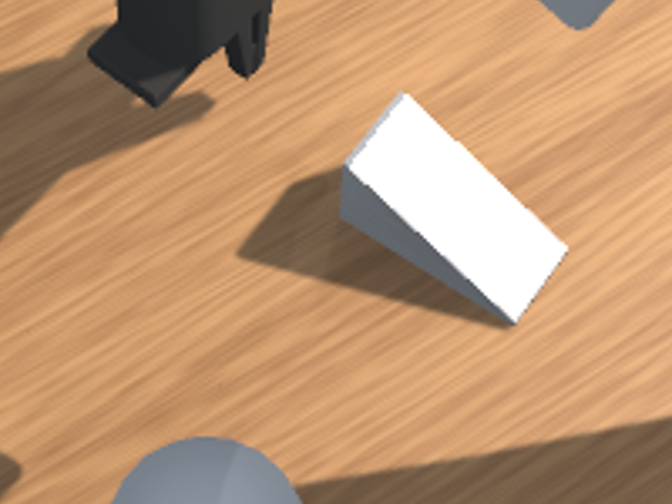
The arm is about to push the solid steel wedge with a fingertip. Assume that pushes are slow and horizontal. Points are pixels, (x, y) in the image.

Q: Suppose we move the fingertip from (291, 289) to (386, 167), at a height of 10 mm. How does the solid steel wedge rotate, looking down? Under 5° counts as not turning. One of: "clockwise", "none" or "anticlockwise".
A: clockwise
